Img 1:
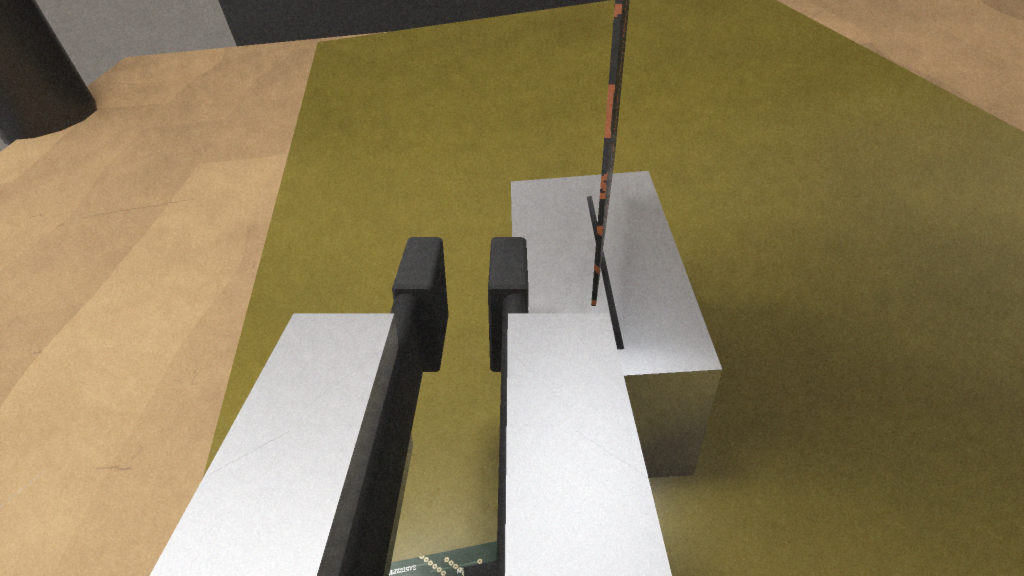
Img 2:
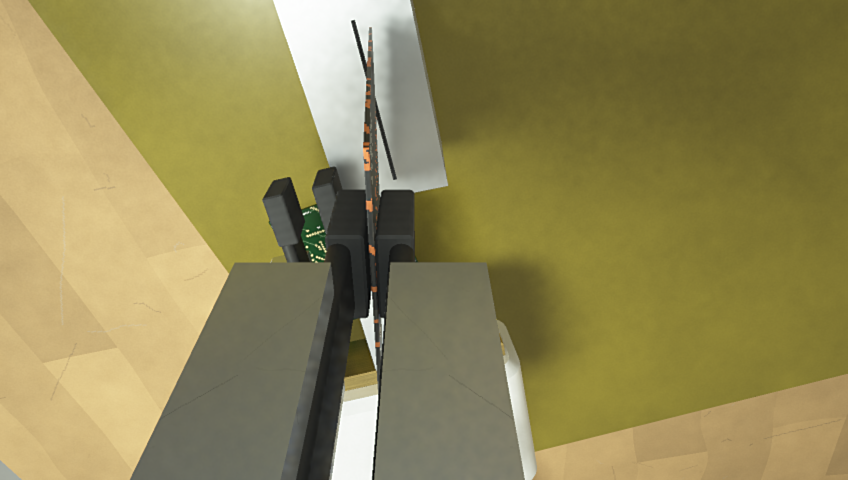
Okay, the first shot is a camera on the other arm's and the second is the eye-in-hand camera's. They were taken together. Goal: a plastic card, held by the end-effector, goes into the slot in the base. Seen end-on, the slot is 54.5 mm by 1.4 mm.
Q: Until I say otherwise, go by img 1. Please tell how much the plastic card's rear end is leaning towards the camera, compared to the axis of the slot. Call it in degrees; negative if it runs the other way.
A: -1
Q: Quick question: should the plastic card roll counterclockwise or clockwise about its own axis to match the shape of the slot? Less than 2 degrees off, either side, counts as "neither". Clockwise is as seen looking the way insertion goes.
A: Counterclockwise
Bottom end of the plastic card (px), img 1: (604, 221)
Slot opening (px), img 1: (602, 260)
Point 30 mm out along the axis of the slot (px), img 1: (606, 143)
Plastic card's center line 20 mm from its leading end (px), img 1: (612, 137)
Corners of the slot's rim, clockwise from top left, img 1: (586, 198), (592, 197), (623, 345), (616, 346)
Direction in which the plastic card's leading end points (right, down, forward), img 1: [0.04, 0.74, 0.67]
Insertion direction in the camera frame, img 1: [0.08, 0.74, 0.67]
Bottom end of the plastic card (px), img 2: (374, 119)
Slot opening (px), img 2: (375, 106)
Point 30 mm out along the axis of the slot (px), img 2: (371, 143)
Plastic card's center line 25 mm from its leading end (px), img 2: (374, 152)
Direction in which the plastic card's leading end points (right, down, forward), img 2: [-0.07, -0.54, 0.84]
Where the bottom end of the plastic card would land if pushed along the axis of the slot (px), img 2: (376, 106)
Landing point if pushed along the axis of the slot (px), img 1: (603, 261)
